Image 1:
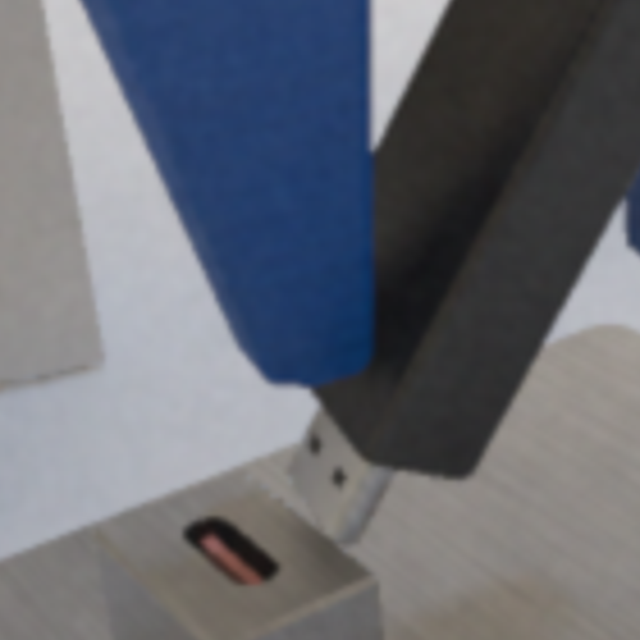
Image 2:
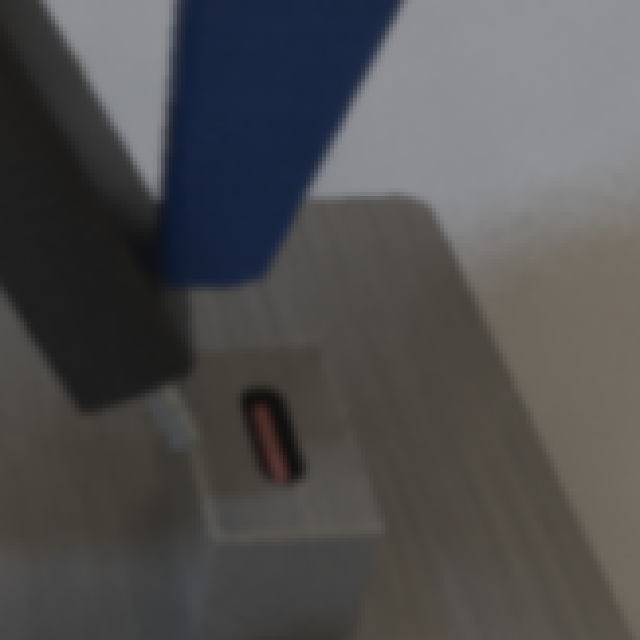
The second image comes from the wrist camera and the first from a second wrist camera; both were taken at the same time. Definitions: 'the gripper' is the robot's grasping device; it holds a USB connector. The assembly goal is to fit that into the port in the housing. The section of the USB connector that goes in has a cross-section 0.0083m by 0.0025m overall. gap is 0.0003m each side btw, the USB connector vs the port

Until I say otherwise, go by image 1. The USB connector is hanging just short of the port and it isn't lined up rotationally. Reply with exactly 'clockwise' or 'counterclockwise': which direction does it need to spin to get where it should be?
counterclockwise

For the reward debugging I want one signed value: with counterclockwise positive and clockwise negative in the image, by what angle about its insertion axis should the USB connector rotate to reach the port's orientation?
6.1°

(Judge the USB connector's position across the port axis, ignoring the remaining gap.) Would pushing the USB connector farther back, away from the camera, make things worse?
Yes

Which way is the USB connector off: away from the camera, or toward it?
away

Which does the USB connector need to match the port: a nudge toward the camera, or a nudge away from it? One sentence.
It needs a nudge toward the camera.

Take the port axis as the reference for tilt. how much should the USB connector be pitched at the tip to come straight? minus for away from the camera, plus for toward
-1.5°

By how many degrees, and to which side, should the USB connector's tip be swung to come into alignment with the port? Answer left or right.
31.2 degrees, right

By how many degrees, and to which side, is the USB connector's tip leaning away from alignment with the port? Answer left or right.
31.2 degrees, left

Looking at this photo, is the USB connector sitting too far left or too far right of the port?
It's sitting too far right.

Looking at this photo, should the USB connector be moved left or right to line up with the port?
It should be moved left.
